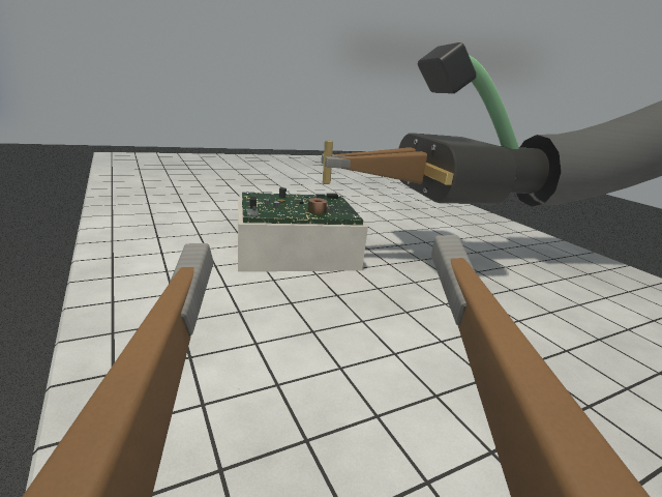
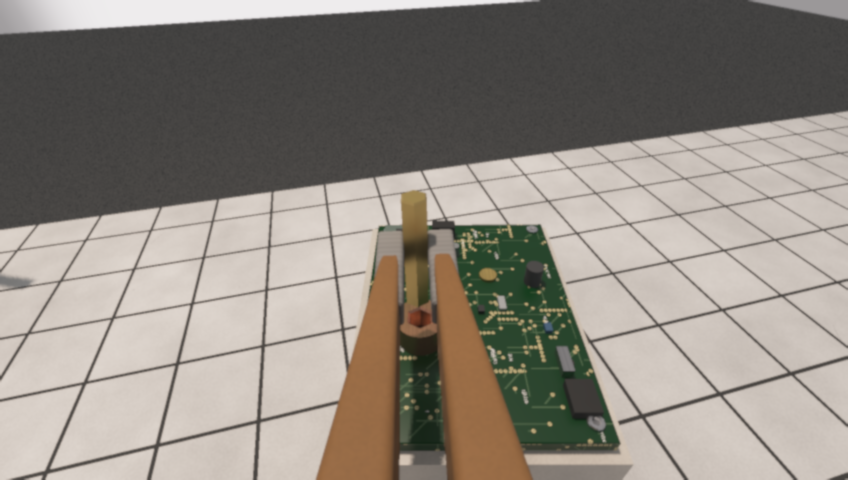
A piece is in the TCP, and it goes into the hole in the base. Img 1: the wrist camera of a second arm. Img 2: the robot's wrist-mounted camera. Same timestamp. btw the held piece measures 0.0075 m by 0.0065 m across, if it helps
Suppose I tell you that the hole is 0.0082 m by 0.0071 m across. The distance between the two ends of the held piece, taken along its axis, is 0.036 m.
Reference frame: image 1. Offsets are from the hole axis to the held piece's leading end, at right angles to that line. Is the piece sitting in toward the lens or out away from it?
out
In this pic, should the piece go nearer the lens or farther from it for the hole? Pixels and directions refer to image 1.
Nearer
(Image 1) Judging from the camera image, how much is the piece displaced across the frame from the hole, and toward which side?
6.1 mm toward the right
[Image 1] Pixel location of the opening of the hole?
[317, 200]
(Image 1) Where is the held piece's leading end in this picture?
[326, 183]
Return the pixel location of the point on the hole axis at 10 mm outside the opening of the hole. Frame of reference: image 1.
[318, 189]
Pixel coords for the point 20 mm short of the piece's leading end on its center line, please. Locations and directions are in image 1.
[327, 160]
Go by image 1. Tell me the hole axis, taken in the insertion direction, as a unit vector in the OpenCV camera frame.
[-0.10, 0.92, 0.38]
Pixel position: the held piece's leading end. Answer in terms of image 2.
[417, 299]
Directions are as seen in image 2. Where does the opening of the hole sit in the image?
[420, 317]
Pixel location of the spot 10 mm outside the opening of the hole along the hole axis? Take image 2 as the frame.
[419, 297]
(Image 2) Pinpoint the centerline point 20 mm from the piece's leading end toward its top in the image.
[415, 247]
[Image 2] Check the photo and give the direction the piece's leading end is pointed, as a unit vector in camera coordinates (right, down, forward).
[0.02, 0.79, 0.61]
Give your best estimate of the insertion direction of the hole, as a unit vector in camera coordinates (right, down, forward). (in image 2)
[0.01, 0.77, 0.63]
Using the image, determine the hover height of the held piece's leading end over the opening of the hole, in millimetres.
15.7 mm
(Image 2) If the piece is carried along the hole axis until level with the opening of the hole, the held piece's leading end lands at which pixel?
[418, 331]
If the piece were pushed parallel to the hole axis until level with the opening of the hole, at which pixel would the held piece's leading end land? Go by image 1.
[324, 200]
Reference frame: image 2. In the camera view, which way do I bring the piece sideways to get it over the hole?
To the right
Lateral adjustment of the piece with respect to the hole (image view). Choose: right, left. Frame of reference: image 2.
Right
